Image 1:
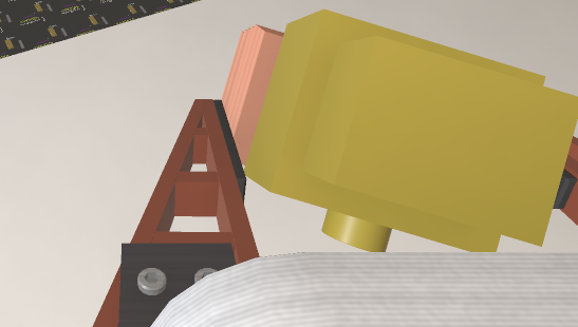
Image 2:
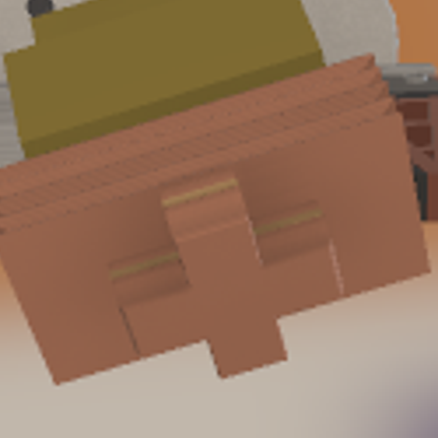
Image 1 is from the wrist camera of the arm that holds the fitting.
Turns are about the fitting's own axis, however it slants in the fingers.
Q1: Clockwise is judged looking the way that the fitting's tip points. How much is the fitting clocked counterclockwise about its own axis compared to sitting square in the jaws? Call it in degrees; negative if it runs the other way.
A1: -17
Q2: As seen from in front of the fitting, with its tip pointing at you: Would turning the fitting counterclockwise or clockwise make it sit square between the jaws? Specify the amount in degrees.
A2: 17 degrees clockwise
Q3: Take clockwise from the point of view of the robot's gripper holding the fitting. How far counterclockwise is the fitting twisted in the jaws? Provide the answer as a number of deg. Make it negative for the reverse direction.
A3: -17
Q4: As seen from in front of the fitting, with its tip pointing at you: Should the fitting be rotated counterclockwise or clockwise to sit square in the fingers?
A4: Clockwise
